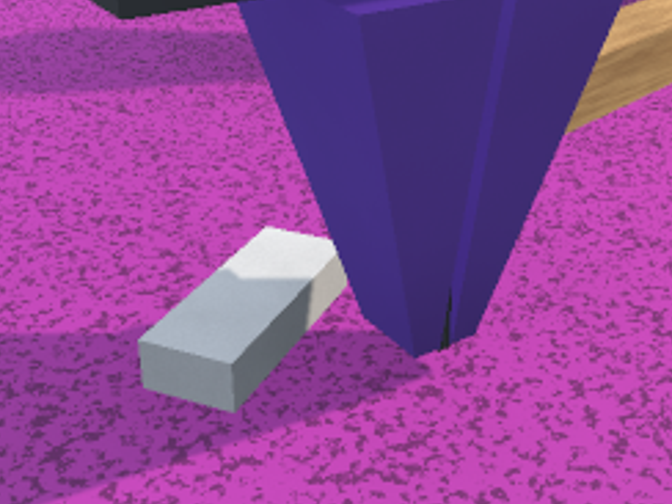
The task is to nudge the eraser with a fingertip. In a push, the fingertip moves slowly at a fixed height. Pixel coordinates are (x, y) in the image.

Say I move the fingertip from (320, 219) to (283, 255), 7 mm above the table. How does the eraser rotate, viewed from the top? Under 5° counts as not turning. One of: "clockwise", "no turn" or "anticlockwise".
no turn
